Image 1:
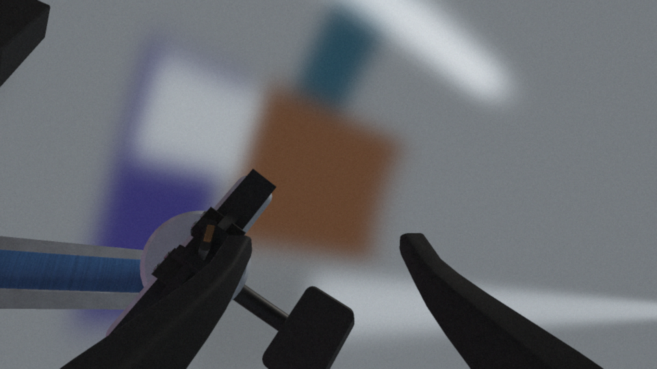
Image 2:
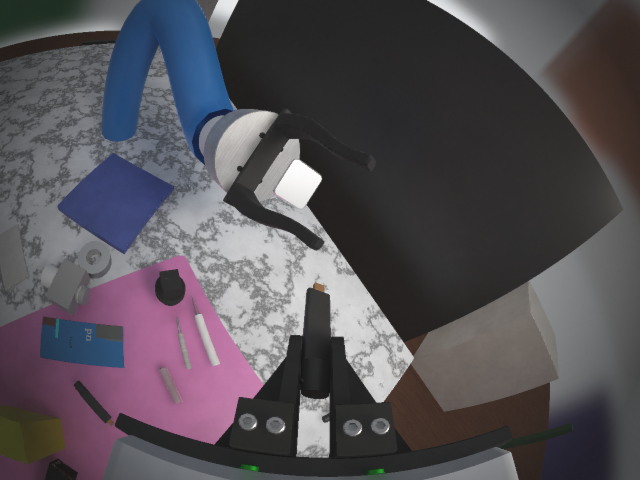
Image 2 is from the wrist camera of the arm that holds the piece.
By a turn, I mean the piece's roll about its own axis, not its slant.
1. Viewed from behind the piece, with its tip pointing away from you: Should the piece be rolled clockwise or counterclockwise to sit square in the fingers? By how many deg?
24° counterclockwise
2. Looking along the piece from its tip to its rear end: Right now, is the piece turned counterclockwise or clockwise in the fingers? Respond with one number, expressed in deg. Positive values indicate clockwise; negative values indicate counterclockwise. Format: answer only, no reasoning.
-24
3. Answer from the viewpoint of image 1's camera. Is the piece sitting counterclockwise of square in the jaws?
yes
